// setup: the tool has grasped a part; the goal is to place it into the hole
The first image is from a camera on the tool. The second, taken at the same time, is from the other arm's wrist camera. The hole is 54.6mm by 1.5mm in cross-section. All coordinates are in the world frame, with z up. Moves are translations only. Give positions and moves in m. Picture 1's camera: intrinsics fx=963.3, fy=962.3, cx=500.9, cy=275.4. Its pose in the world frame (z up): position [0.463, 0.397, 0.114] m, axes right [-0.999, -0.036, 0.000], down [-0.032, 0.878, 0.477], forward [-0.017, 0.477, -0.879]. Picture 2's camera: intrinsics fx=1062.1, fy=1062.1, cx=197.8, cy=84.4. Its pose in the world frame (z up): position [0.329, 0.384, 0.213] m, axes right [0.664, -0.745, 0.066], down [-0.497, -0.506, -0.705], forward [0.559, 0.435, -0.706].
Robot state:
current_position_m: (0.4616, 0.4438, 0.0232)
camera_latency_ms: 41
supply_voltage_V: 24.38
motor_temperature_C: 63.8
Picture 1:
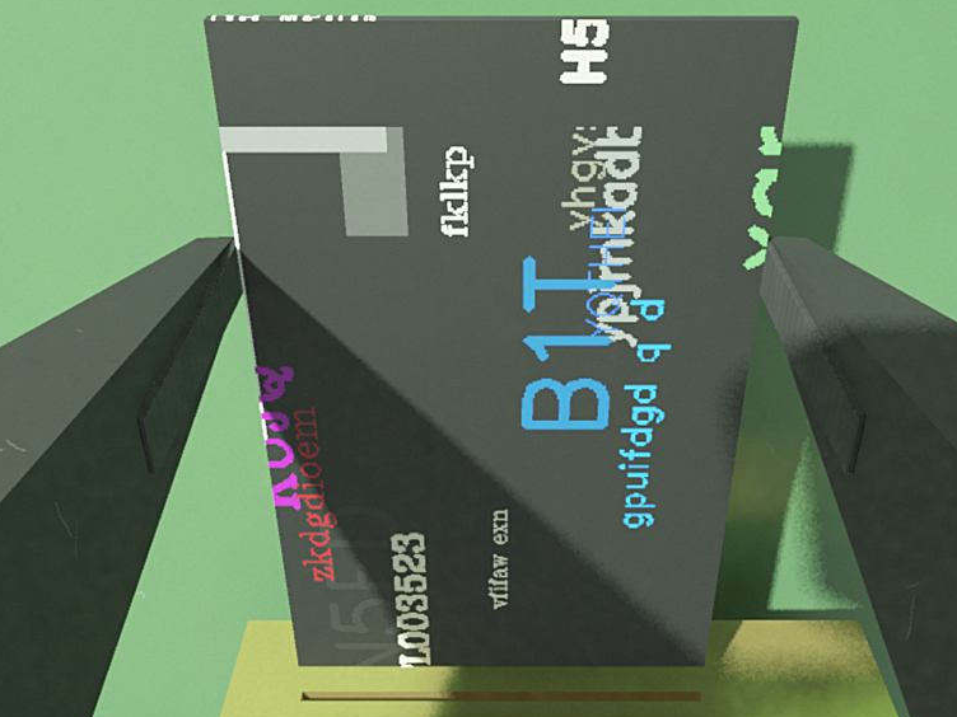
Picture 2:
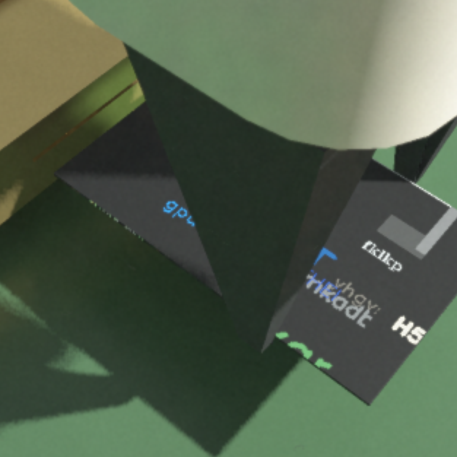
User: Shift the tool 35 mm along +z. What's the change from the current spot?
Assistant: (0.0000, 0.0000, 0.0350)
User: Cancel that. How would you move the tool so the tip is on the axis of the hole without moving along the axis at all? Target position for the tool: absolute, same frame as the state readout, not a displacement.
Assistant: (0.4616, 0.4438, 0.0232)
